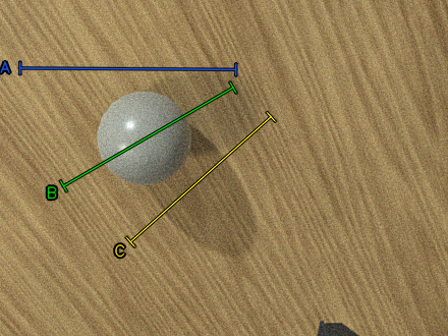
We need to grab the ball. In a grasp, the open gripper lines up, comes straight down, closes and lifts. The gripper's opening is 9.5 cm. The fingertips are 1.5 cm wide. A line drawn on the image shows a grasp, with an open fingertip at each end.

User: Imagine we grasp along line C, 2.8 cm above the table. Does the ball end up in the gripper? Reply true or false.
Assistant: false
